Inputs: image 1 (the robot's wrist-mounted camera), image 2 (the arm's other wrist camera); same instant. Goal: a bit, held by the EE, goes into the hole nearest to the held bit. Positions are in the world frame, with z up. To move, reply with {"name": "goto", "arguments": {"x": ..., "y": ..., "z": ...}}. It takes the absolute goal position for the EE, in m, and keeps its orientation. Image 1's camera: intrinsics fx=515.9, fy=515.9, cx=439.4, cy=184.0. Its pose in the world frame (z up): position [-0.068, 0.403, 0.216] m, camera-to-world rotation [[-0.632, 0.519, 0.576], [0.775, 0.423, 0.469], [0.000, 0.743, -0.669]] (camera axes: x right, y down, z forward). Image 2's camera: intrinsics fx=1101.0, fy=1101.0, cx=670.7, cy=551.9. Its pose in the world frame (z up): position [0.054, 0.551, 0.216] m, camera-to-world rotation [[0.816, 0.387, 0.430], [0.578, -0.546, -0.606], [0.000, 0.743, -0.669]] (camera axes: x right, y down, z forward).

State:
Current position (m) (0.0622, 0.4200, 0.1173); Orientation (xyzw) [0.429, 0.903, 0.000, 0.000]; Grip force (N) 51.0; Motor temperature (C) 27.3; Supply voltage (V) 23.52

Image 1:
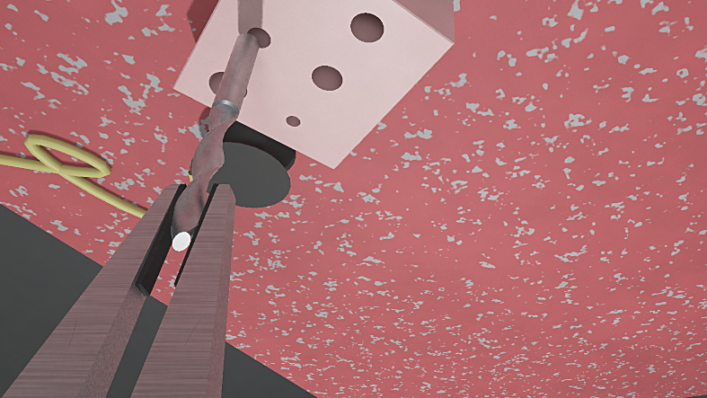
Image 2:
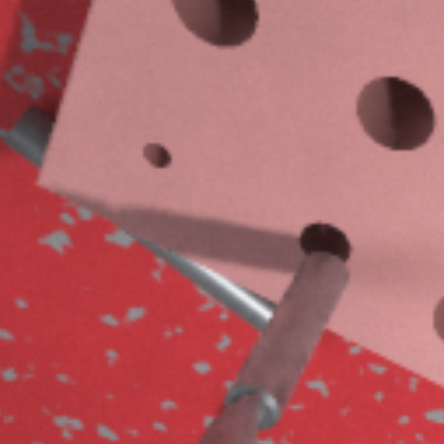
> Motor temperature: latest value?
27.3 C
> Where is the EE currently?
(0.0622, 0.4200, 0.1173)
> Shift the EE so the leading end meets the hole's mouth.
{"name": "goto", "arguments": {"x": 0.0601, "y": 0.4227, "z": 0.1142}}
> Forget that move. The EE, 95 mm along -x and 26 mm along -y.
{"name": "goto", "arguments": {"x": -0.0328, "y": 0.3940, "z": 0.1173}}
